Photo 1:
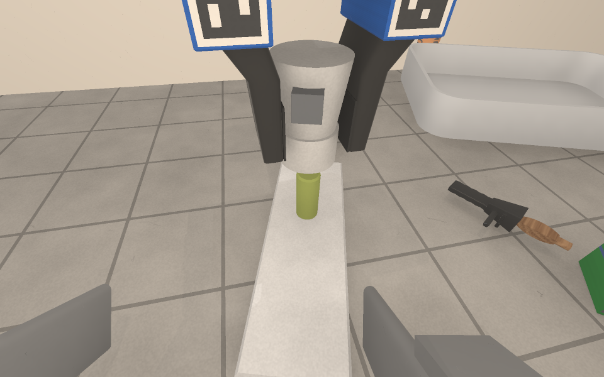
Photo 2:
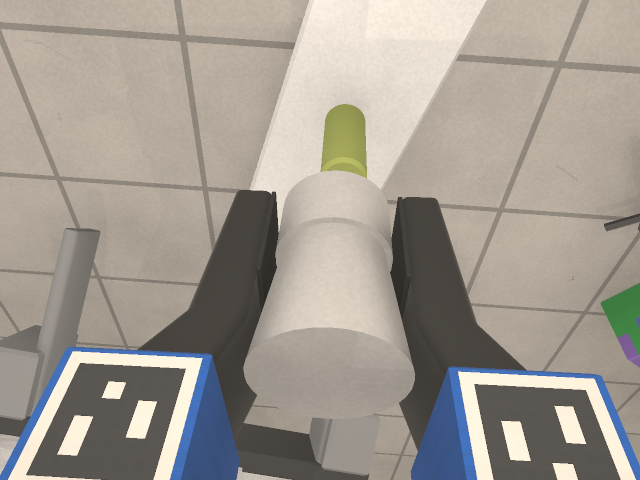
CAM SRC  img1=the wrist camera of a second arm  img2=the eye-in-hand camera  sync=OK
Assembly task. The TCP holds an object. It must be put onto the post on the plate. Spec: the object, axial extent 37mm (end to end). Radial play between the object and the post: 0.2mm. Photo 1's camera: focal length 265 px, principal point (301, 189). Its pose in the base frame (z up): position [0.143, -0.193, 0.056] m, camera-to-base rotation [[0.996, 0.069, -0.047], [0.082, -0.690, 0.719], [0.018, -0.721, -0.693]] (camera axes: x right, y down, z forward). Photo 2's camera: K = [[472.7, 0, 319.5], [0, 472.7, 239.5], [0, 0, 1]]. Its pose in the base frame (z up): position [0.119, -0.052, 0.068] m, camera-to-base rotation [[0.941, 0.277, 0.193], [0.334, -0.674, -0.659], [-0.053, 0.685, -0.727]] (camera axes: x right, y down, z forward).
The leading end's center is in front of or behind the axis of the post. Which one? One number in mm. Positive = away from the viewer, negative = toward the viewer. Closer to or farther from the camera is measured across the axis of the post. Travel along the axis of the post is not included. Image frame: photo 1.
-1.7

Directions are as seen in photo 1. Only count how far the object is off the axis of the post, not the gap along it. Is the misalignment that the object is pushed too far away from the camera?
No

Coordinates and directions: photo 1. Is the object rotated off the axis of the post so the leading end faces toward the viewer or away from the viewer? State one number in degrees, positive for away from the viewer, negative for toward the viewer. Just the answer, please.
0

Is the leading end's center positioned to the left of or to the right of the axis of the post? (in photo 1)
left

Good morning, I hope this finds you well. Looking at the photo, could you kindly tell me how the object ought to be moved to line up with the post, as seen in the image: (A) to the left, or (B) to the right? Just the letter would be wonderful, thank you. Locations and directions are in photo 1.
B
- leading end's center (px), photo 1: (307, 156)
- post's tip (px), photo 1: (308, 173)
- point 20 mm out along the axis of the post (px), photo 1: (310, 131)
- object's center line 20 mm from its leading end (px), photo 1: (309, 108)
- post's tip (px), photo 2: (343, 179)
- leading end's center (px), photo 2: (335, 213)
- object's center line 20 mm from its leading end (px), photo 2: (332, 288)
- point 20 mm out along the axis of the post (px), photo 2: (341, 243)
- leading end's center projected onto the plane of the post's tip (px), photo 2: (337, 184)
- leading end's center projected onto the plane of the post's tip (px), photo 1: (306, 175)
